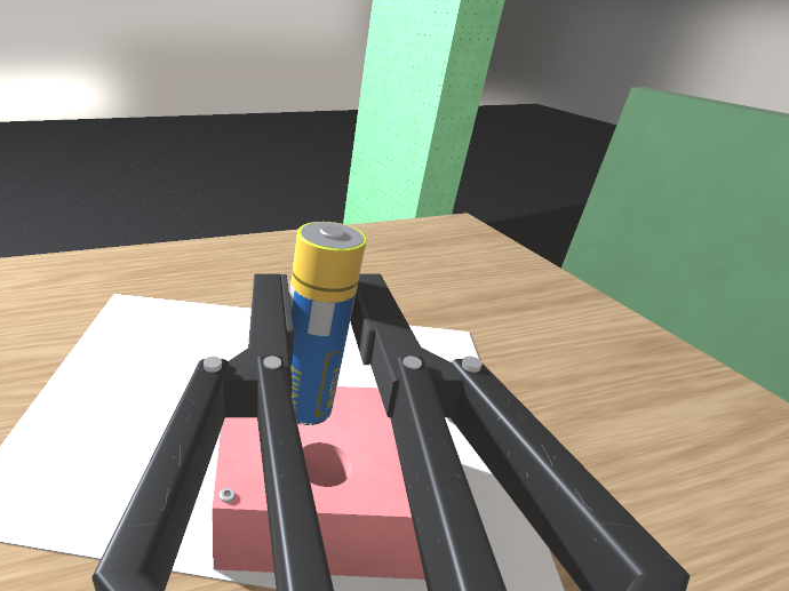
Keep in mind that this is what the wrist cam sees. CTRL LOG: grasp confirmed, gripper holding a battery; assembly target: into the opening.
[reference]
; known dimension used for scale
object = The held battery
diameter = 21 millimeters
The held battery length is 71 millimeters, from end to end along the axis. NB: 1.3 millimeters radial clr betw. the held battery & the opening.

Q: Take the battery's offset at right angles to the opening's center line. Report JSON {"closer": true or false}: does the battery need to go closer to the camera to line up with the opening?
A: {"closer": false}

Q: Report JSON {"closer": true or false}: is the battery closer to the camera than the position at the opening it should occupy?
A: {"closer": true}

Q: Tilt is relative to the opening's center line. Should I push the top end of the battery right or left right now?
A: Left

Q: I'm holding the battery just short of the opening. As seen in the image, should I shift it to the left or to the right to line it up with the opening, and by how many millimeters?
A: To the right, 11 mm

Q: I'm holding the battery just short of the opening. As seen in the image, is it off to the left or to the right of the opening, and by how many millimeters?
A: To the left, 11 mm

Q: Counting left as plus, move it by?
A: -11 mm
